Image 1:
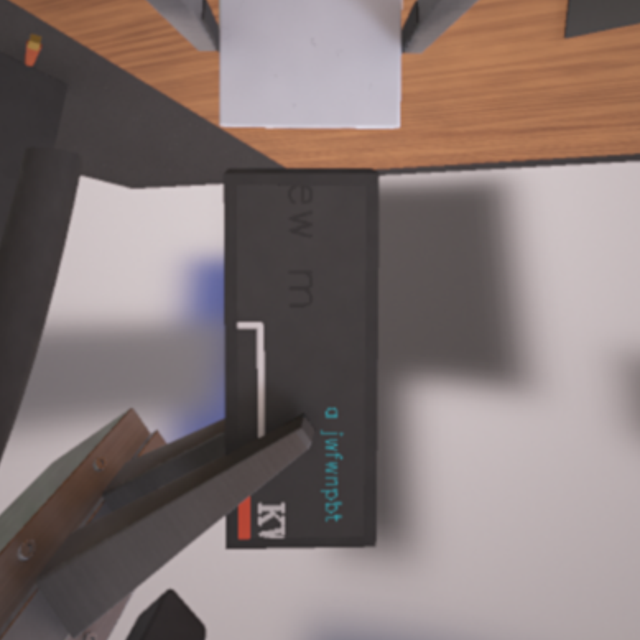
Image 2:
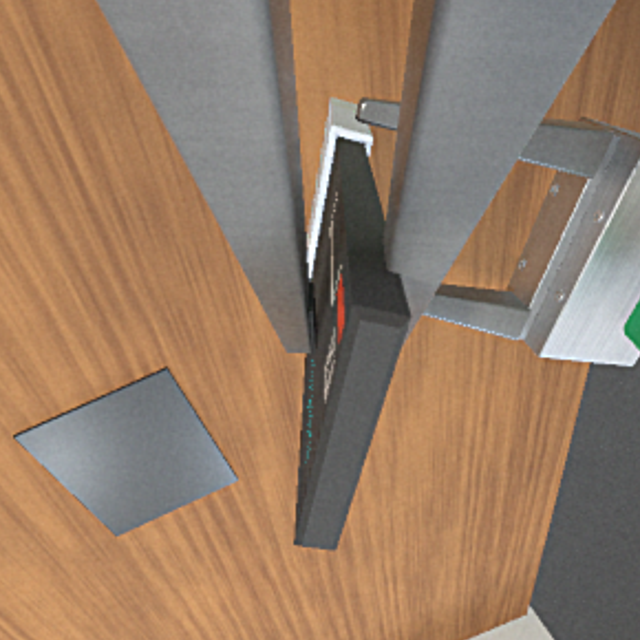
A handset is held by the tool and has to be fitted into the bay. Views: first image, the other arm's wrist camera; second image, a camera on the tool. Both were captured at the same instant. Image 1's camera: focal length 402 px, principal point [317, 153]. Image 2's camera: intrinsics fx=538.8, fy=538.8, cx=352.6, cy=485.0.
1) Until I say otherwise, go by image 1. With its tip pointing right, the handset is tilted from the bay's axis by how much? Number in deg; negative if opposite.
0
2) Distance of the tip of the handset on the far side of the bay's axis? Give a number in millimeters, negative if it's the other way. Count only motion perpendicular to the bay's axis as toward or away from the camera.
0.6
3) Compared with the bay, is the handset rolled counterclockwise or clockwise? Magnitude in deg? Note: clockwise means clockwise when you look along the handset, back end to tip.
0°
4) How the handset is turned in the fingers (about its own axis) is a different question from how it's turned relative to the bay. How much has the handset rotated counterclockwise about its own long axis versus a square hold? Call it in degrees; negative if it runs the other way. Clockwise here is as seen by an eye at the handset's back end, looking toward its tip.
-11
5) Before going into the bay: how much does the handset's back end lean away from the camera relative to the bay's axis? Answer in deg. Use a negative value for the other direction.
0
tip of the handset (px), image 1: [301, 168]
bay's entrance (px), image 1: [309, 127]
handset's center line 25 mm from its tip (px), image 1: [301, 246]
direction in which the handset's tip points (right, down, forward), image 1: [0.00, -1.00, -0.04]
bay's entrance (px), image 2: [334, 219]
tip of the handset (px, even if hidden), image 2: [334, 222]
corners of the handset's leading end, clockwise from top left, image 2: [341, 141], [359, 146], [328, 290], [313, 287]
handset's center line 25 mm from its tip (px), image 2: [335, 248]
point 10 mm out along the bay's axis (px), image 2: [334, 227]
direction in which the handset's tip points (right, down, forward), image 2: [-0.04, -0.67, 0.74]
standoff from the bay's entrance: 13.1 mm
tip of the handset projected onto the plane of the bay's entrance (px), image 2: [334, 211]
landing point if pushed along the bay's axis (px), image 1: [302, 127]
